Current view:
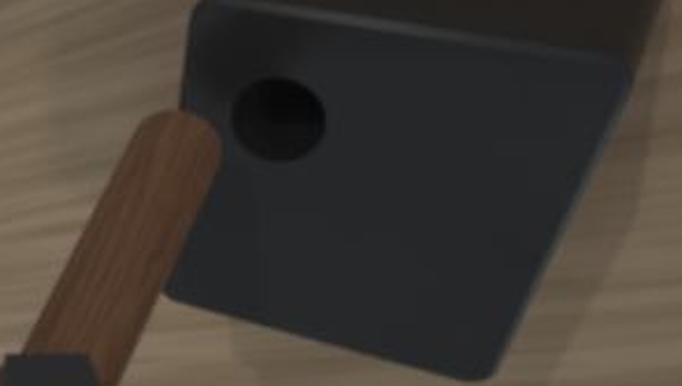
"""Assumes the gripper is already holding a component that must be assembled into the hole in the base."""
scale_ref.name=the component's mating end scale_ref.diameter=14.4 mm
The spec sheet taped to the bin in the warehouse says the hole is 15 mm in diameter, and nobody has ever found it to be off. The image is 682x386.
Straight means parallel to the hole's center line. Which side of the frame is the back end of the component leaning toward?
Right
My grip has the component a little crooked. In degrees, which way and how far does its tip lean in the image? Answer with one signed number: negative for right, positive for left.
6°
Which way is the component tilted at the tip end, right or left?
Left
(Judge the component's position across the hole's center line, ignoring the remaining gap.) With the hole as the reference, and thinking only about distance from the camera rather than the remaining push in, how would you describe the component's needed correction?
Closer to the camera
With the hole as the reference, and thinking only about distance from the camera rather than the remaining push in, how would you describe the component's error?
Further from the camera than the target
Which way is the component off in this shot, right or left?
It's off to the left.
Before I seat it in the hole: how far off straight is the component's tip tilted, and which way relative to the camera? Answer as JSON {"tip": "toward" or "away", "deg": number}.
{"tip": "toward", "deg": 3}
